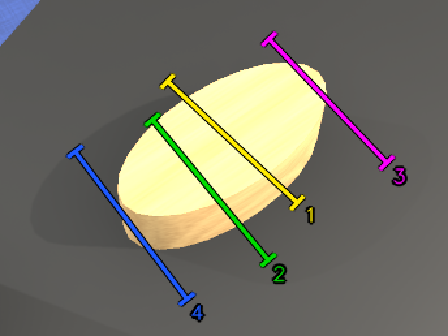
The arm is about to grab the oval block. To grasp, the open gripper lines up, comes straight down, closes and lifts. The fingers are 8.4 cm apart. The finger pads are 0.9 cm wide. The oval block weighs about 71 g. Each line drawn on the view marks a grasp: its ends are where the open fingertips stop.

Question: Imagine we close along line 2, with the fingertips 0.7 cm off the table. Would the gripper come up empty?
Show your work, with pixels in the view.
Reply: Open fingertips: (152, 119) and (268, 260)
Way in: clear.
The fingers overlap it by 2.4 cm from their tips.
Width at the pads: 4.8 cm
Once gripped, the pads press on it head-on.
Weight: about 71 g
Center of mass: (224, 155), 1.2 cm horizontally from the middle of where it's gripped
The pads can hold that.
Answer: No
